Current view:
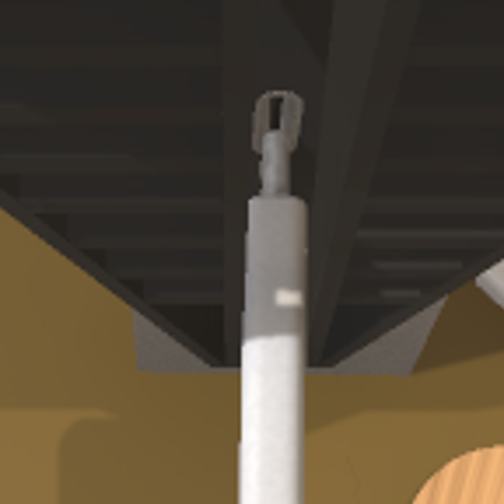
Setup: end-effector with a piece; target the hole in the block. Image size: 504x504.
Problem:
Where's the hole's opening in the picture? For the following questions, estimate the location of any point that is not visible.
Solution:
(276,125)
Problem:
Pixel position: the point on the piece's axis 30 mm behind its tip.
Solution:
(271,467)
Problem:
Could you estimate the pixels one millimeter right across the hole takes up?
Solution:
10.9
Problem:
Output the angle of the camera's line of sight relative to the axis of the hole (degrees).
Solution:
59°
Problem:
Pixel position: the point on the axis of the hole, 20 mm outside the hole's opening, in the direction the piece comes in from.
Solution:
(276,343)
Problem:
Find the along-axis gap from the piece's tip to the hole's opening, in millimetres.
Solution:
0.3 mm
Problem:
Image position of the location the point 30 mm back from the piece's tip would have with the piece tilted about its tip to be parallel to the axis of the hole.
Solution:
(274,471)
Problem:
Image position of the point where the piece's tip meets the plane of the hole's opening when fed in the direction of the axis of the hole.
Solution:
(274,152)
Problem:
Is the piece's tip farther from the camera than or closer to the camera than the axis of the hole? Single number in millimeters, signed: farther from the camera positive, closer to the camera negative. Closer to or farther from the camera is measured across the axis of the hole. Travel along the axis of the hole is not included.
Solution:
+4.4
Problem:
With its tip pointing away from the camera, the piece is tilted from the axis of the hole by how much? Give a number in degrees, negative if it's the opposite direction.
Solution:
+2
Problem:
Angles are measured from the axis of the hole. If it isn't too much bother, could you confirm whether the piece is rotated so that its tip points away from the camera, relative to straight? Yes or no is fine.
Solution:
Yes
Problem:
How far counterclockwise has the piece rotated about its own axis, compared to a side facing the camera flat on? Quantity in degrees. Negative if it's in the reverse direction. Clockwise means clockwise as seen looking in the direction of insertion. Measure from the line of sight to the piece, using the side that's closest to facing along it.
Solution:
-2
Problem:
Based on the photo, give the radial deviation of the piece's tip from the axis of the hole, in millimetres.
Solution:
4.4 mm
